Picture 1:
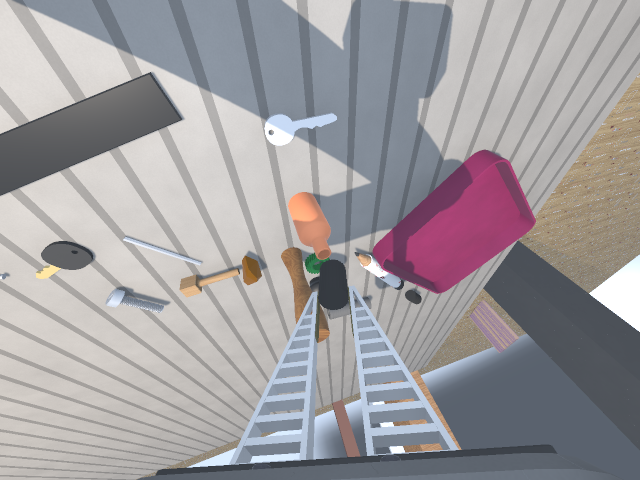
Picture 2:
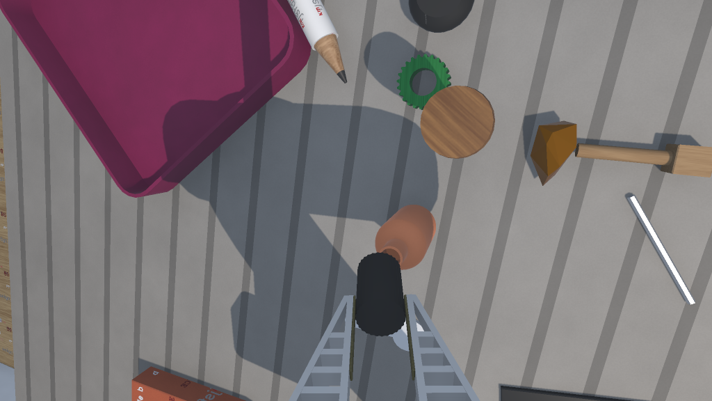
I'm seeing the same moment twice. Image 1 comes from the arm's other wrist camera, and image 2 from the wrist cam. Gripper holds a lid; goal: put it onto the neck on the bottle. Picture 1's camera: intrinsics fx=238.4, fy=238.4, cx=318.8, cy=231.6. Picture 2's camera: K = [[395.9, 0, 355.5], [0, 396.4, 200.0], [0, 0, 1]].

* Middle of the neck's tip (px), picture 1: (324, 254)
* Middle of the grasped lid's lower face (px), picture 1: (332, 270)
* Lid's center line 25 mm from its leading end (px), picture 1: (333, 295)
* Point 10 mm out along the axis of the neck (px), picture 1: (328, 264)
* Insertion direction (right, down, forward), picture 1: [-0.29, -0.64, 0.71]
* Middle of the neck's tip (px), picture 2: (390, 258)
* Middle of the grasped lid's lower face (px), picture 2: (379, 269)
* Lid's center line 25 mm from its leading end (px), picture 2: (380, 312)
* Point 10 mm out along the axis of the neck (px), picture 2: (384, 265)
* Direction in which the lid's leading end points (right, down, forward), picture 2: [0.03, -0.47, 0.88]
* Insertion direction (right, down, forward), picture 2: [0.30, -0.16, 0.94]
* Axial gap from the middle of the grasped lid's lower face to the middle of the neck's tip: 1.60 cm
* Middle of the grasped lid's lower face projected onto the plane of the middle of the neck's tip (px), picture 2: (387, 258)
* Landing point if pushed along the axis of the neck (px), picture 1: (325, 253)

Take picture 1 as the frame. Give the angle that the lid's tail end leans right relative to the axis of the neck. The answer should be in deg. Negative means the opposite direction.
-13

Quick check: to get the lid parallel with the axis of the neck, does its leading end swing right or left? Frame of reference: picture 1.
Left

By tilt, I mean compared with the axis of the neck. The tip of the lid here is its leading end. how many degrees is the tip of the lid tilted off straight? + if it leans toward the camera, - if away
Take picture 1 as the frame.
-20°

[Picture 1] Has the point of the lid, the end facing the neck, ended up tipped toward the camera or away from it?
Away from it
